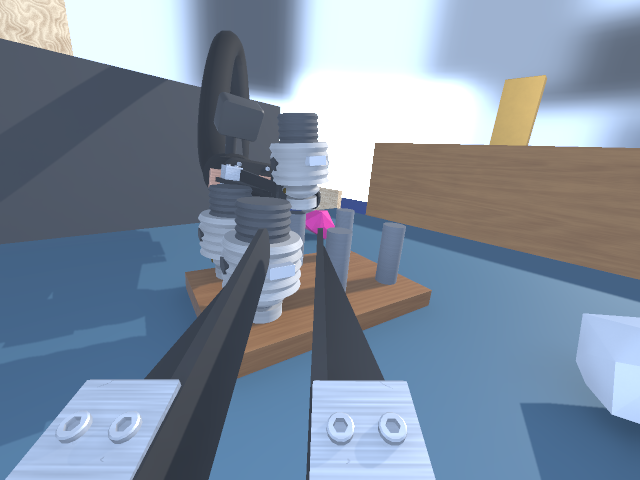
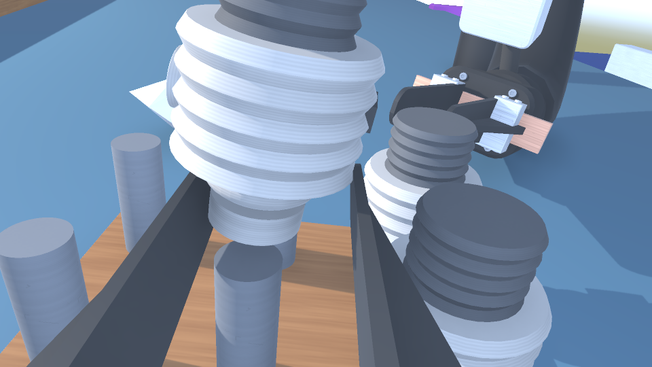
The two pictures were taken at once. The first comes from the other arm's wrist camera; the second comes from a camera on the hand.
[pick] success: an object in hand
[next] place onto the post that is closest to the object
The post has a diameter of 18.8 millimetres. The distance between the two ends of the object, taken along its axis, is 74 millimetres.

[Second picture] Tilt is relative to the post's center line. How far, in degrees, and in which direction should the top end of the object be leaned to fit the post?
6.8° to the left
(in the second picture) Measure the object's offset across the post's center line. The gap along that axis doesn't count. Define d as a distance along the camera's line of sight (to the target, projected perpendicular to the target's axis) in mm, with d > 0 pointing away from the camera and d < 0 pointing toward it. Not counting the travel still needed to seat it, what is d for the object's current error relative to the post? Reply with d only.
9.5
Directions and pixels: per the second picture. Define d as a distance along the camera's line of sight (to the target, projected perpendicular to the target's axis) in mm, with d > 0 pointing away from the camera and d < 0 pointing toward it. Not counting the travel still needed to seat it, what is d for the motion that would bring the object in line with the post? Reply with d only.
-9.5
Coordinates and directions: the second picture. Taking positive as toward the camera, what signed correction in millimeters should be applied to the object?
+9.5 mm
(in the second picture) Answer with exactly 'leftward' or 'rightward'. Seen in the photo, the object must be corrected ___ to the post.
leftward
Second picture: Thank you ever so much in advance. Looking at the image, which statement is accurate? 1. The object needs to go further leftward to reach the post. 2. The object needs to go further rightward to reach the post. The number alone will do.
1
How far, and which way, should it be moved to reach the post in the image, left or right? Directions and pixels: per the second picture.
1.5 mm left
